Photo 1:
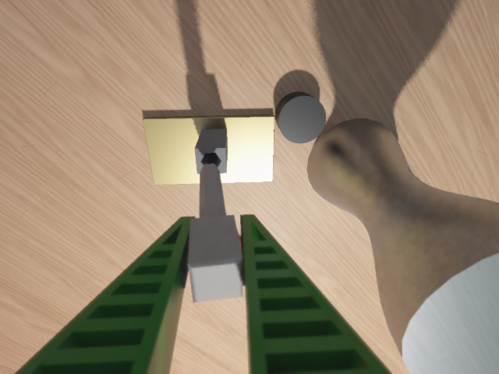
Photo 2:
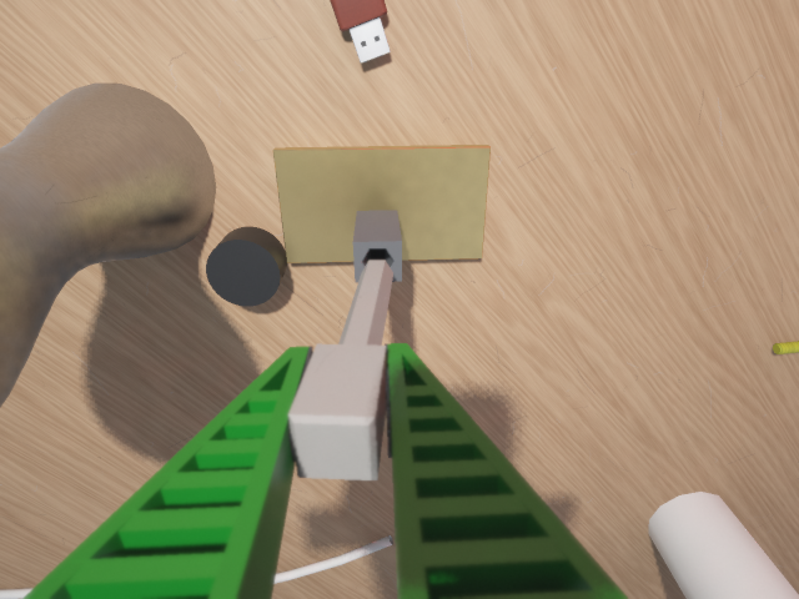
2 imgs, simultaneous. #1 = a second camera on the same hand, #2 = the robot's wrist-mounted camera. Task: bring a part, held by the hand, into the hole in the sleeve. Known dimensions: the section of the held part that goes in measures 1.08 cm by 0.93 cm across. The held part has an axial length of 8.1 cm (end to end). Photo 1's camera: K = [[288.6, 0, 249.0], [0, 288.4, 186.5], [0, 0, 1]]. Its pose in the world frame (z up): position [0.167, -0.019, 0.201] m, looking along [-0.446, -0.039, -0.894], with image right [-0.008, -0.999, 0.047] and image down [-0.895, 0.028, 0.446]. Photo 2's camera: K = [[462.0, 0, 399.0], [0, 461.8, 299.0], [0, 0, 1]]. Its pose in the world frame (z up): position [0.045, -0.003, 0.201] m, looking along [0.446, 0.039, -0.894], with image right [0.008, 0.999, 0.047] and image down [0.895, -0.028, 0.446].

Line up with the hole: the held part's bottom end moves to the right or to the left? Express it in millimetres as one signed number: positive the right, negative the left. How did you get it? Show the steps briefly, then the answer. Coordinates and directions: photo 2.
Tip at x=377, y=273, hole at x=378, y=262
Gap along the axis ≈ 12.6 mm
Pushed straight in, it lands at x=377, y=259
Its miss has a component of 0.7 px to the left
Scale that way ≈ 2.79 px/mm
Offset = 0.7 / 2.79 = 0.3 mm
Answer: 0.3

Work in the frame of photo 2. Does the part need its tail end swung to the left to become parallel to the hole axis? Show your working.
Tip at x=377, y=273
50 mm back along its center line: x=357, y=356
If it were straight, that would be at x=378, y=356
The difference has a component of 21.4 px to the left
At about 4.23 px/mm, that's 21.4 / 4.23 = 5.1 mm
Its tail end leans asin(5.1 / 50) = 6° that way, so its tip points to the right
Answer: no

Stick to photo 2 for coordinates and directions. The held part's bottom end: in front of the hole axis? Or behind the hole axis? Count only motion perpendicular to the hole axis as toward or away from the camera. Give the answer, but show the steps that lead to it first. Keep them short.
Photo 2: tip at x=377, y=273, hole at x=378, y=262
Photo 1: tip at x=209, y=172, hole at x=210, y=161
Let g be the gap along the axis, d the offset away from photo 2's camera, and s the offset to the right in photo 2
s ≈ -0.3 mm
In photo 2 it looks 3.6 mm out along the axis: 0.37 g + 0.93 d = 3.6
In photo 1 it looks 5.7 mm out along the axis: 0.37 g - 0.9 d + 0.21 s = 5.7
Solving: g = 12.7 mm, d = -1.2 mm
Answer: in front
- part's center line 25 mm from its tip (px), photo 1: x=211, y=193
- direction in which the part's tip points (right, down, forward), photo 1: [-0.15, -0.44, 0.89]
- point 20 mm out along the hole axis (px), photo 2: x=378, y=285
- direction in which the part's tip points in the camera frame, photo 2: [0.05, -0.45, 0.89]
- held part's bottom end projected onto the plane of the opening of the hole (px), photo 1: x=211, y=163

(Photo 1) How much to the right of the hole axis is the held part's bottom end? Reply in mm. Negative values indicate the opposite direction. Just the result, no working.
0.5
